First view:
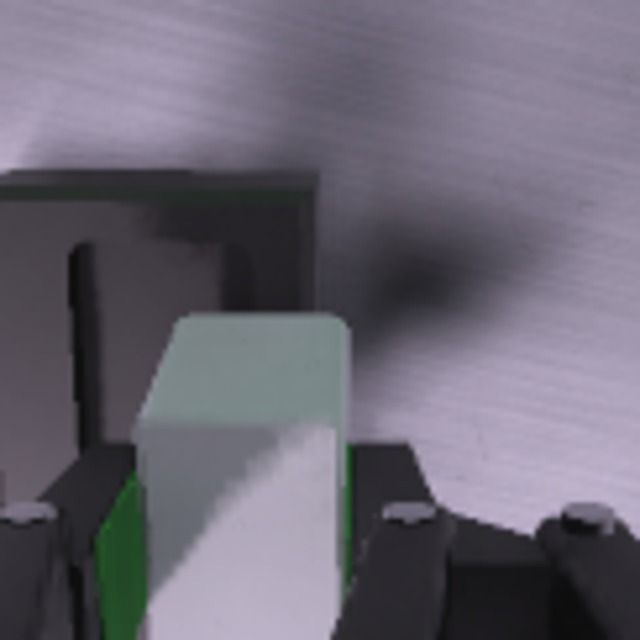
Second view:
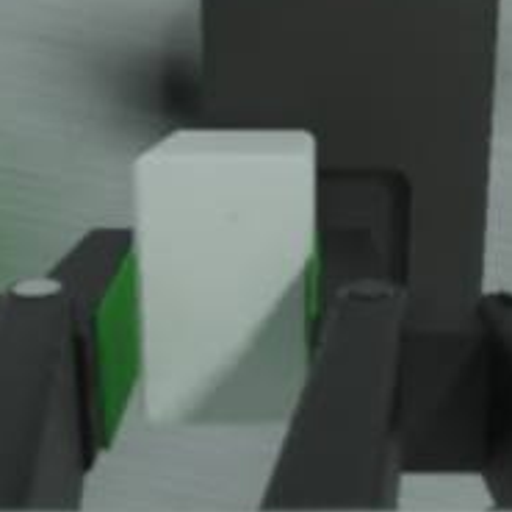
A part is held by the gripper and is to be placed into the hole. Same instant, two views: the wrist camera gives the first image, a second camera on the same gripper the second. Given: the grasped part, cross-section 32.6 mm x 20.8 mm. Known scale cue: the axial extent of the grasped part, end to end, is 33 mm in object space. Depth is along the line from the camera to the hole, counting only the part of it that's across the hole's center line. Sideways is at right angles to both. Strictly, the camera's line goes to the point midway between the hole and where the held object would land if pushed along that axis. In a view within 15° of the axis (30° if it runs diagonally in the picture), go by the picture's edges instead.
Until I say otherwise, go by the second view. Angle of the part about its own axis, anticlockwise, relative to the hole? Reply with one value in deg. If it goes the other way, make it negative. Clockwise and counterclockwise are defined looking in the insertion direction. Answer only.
1

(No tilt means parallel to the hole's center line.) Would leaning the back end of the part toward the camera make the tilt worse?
Yes

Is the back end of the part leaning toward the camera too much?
Yes

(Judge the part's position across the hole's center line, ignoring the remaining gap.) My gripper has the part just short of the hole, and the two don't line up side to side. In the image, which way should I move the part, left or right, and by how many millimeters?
Right, 13.5 mm

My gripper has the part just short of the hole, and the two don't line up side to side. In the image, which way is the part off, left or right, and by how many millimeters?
Left, 13.5 mm

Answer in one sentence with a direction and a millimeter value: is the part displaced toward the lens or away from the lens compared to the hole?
It is displaced 5.3 mm toward the lens.

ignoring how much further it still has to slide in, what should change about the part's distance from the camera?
make it farther
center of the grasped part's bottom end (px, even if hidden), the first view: (265, 440)
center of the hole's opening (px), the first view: (164, 381)
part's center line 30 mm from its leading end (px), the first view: (246, 552)
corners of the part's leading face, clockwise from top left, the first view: (182, 320), (341, 320), (342, 551), (196, 550)
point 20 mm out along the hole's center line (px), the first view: (138, 424)
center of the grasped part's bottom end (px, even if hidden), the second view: (243, 243)
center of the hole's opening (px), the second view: (331, 281)
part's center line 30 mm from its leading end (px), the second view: (226, 289)
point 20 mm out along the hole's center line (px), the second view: (331, 330)
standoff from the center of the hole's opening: 0.0028 m
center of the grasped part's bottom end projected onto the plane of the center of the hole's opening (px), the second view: (244, 238)
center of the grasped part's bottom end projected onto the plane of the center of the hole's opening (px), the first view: (267, 434)

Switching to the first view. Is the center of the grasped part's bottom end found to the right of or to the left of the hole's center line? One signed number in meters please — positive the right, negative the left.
0.0144

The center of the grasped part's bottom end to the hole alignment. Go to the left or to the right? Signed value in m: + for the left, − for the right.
0.0144
